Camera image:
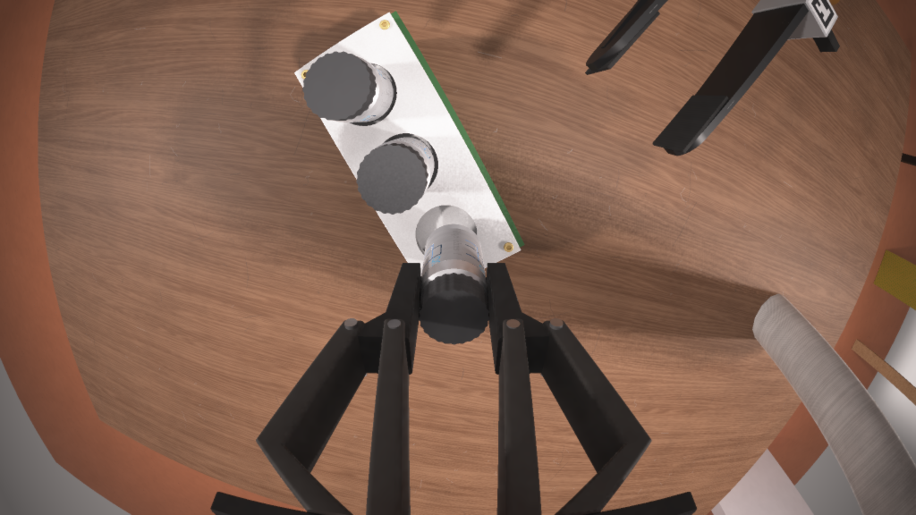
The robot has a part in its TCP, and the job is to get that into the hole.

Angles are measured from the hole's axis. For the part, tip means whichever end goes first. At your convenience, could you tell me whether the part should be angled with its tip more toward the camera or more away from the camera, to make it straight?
Away
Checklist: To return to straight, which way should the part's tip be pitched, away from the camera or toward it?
The tip should be pitched 9° away from the camera.
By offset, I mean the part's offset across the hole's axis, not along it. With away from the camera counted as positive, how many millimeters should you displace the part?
-4 mm
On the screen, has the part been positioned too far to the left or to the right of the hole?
It has been positioned too far to the right.
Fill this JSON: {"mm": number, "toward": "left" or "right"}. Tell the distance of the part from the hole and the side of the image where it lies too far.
{"mm": 4, "toward": "right"}
